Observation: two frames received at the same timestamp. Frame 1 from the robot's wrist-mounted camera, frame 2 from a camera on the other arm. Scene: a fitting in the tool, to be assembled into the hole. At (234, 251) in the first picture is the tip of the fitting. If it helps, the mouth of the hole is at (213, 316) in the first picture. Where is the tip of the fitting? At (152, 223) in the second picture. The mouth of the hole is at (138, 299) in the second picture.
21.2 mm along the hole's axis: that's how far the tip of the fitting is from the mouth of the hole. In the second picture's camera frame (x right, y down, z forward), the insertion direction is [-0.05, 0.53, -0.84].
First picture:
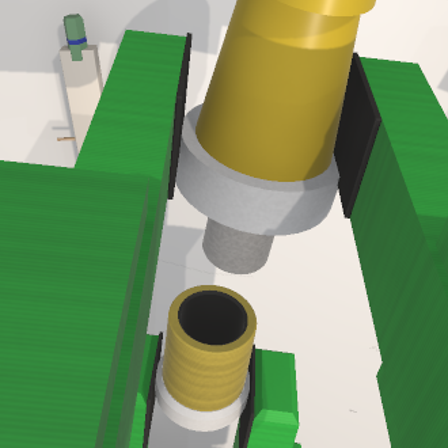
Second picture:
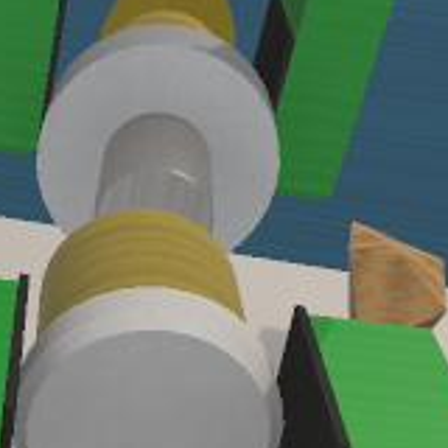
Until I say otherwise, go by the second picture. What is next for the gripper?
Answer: Tilt the fitting's tail end 3.7° left, pivoting on its tip. Shift the fitting 2.4 mm left. Then guide it straight in.
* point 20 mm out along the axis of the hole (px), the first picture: (223, 253)
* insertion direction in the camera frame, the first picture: [-0.12, 0.87, 0.49]
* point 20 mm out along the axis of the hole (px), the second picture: (133, 225)
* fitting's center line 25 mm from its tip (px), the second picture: (157, 151)
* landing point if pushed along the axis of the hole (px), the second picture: (160, 300)
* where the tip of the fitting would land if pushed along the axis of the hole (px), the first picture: (223, 318)
